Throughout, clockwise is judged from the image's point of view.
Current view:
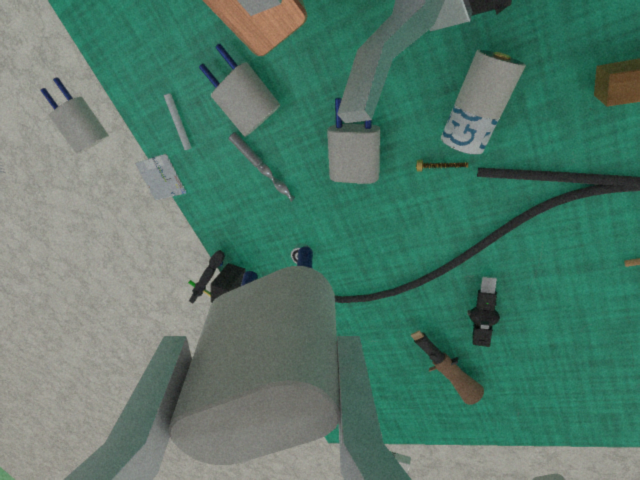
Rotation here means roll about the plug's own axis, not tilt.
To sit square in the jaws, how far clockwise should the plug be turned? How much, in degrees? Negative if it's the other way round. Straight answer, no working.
+28
